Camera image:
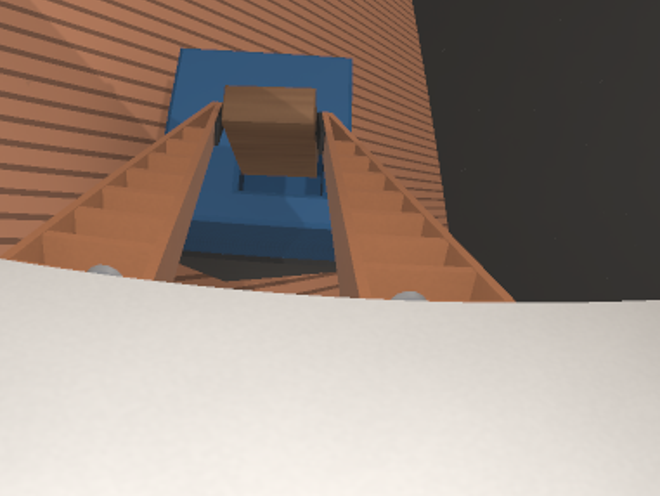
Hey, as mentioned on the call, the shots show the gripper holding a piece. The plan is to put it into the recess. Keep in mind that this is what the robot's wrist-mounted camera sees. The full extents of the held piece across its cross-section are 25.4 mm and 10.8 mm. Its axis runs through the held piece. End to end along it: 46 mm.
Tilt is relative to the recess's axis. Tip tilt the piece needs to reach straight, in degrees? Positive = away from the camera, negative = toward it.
-4°
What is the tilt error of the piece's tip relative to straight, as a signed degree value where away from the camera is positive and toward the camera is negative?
+4°
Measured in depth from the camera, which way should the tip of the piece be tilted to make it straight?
Toward the camera
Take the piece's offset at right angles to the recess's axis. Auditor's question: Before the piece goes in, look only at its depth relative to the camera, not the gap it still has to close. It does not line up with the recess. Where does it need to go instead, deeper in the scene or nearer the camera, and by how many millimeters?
Deeper in the scene, 2 mm
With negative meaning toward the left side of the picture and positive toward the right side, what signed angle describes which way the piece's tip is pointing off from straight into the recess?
+4°
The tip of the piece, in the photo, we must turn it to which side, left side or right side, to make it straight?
left
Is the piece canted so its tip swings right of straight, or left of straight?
Right
